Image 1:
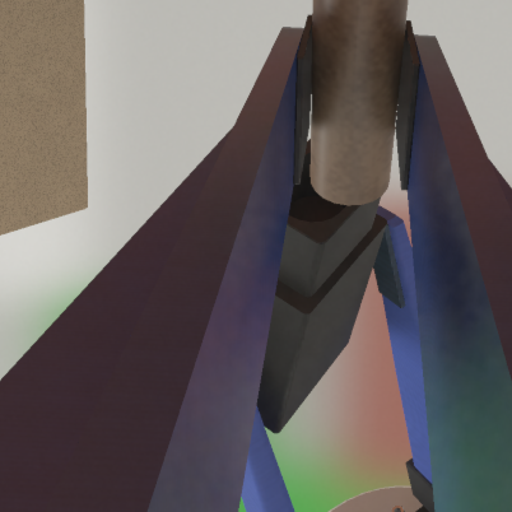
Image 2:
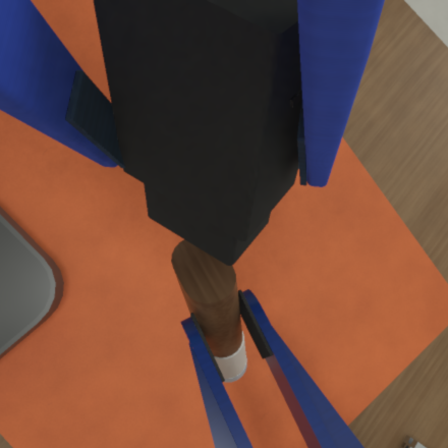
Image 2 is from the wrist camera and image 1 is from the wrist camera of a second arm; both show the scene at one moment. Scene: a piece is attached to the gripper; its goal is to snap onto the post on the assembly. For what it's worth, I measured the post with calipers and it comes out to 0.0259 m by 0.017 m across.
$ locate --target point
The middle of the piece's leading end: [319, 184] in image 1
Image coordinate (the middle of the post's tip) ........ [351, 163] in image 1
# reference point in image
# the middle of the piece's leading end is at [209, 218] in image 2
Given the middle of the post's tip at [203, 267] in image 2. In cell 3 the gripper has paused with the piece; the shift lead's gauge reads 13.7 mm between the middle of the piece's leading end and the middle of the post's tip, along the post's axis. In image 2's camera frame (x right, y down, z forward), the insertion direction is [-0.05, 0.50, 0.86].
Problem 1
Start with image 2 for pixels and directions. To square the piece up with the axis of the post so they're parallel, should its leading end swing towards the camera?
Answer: No
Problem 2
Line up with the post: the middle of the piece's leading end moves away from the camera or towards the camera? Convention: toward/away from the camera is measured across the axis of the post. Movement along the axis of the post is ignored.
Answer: Towards
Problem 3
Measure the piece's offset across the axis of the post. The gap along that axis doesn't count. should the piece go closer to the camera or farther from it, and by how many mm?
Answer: closer to the camera, 9.1 mm
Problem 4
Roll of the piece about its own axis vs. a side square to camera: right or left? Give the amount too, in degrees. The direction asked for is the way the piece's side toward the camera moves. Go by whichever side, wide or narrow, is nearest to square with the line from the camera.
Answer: 33.7° left
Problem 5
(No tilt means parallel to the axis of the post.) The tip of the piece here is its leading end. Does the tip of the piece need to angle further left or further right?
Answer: Further right
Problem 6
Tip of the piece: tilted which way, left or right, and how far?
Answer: 8.0° to the left
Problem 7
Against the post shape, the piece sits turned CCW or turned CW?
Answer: CCW
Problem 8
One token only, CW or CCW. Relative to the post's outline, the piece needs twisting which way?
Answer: CW
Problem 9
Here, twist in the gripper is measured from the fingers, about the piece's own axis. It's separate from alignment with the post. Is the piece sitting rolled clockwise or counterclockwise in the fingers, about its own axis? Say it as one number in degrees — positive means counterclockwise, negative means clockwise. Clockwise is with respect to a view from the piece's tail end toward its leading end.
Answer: -22.9
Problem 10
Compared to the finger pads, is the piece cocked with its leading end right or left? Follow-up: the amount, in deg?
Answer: 9.7° left
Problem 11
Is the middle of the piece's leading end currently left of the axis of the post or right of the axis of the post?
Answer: Right
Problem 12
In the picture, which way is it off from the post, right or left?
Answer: right
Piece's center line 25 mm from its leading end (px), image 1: [303, 252]
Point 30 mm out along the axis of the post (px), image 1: [345, 256]
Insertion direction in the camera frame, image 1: [0.05, -0.78, -0.63]
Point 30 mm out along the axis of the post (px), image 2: [190, 216]
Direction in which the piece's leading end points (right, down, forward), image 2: [-0.18, 0.57, 0.80]
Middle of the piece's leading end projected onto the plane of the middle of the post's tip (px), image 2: [213, 241]
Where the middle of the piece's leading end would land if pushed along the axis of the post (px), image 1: [320, 139]
